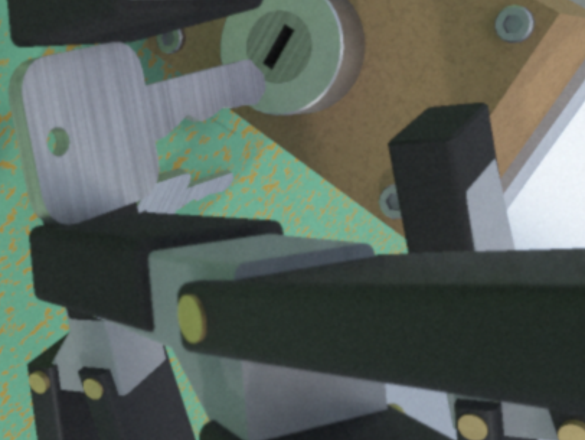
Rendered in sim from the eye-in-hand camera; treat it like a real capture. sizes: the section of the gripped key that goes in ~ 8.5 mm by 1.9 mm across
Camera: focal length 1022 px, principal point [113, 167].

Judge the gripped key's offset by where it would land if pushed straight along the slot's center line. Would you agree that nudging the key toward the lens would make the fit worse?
Yes

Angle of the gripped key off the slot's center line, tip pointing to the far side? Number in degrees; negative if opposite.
-9

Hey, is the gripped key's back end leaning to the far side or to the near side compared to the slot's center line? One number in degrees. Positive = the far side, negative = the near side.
+9

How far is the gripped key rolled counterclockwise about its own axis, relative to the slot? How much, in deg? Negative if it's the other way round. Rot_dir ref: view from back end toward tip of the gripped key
+38

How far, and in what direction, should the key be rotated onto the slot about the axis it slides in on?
38 degrees clockwise

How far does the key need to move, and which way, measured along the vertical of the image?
6.4 mm toward the top

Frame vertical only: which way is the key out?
Toward the bottom
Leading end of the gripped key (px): [260, 82]
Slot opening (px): [278, 47]
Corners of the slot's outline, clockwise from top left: [284, 23], [295, 30], [272, 70], [262, 63]
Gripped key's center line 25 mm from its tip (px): [159, 111]
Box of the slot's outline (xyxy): [262, 23, 295, 70]
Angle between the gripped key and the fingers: 72°
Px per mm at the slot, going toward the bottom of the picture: 5.1
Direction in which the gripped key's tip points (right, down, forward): [0.70, -0.23, 0.68]
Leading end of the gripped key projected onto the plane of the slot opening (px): [340, 80]
